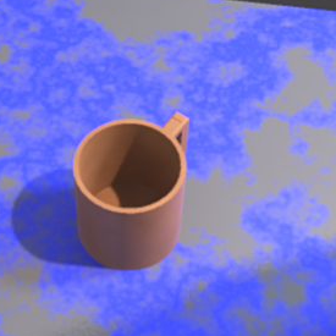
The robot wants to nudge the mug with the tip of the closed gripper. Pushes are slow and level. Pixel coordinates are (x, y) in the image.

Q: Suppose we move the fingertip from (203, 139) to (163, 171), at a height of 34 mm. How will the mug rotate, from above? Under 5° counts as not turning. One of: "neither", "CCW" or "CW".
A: neither
